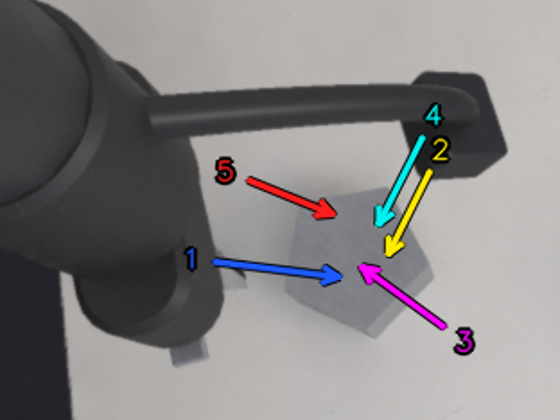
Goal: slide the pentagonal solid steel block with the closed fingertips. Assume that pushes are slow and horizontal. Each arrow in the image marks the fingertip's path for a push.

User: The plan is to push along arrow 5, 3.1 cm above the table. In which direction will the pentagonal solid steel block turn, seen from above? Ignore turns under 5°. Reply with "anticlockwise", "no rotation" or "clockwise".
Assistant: clockwise
